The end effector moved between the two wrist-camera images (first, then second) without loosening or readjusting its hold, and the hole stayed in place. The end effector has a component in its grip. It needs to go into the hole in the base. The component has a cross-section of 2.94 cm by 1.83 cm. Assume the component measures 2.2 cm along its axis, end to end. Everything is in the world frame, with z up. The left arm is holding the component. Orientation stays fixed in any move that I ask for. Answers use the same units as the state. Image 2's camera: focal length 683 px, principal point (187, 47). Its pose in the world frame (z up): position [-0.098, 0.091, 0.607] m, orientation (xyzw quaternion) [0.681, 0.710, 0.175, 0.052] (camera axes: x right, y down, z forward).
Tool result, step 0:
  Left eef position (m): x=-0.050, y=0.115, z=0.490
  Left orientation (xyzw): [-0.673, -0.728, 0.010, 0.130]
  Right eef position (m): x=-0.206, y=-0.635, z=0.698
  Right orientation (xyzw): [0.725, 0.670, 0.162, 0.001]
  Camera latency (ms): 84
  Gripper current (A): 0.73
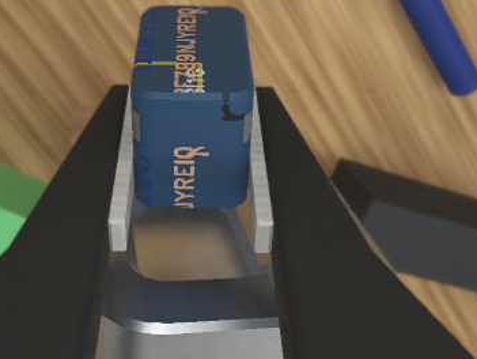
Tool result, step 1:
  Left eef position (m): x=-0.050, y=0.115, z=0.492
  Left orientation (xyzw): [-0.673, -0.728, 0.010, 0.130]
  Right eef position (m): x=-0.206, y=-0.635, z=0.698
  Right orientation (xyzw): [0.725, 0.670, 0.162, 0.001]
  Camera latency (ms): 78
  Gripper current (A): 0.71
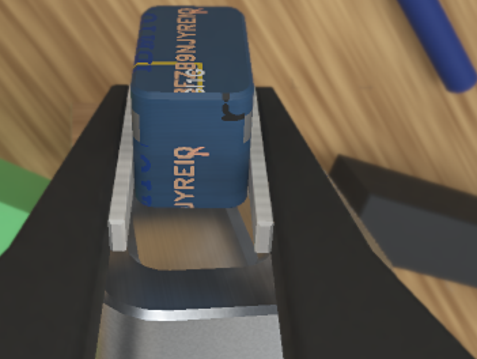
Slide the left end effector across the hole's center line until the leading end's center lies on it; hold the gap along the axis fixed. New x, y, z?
x=-0.050, y=0.115, z=0.493
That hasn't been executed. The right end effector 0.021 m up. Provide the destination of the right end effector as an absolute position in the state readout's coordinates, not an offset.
x=-0.206, y=-0.635, z=0.719
